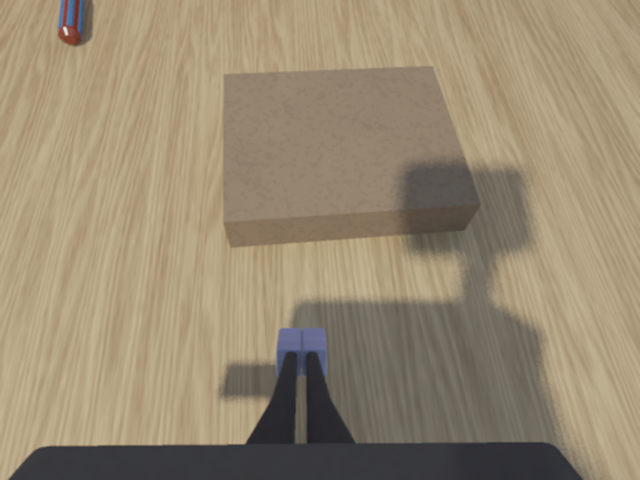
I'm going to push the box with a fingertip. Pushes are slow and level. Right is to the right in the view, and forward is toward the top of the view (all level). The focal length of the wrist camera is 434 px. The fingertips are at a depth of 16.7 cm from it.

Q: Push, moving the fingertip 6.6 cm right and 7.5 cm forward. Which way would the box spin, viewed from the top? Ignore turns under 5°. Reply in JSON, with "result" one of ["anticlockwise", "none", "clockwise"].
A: {"result": "anticlockwise"}

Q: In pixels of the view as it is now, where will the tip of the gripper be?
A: (444, 187)

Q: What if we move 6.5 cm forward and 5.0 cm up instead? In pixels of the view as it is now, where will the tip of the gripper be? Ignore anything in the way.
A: (306, 121)
